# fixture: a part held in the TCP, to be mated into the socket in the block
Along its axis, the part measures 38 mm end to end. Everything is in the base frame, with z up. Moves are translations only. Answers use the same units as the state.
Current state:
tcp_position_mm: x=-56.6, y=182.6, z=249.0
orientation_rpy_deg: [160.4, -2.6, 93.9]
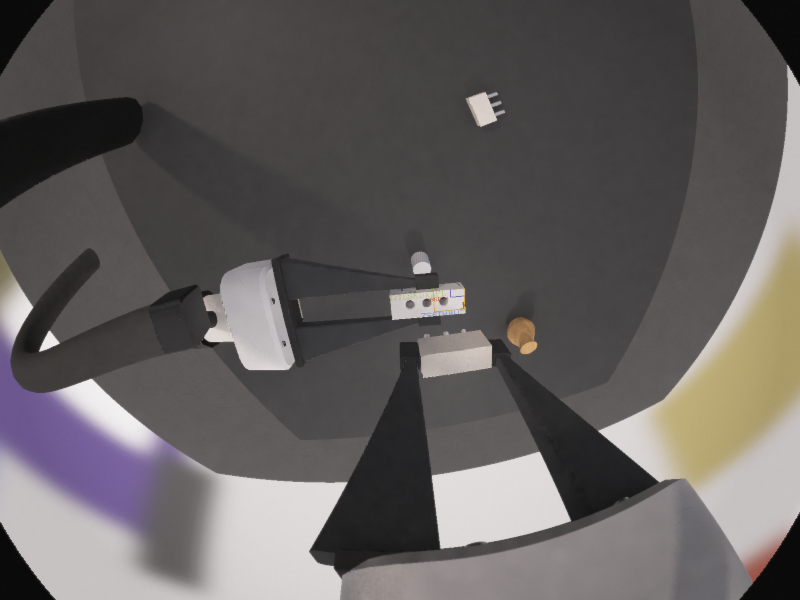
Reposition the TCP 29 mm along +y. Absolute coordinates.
x=-56.6, y=211.6, z=249.0
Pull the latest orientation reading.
[160.4, -2.6, 93.9]
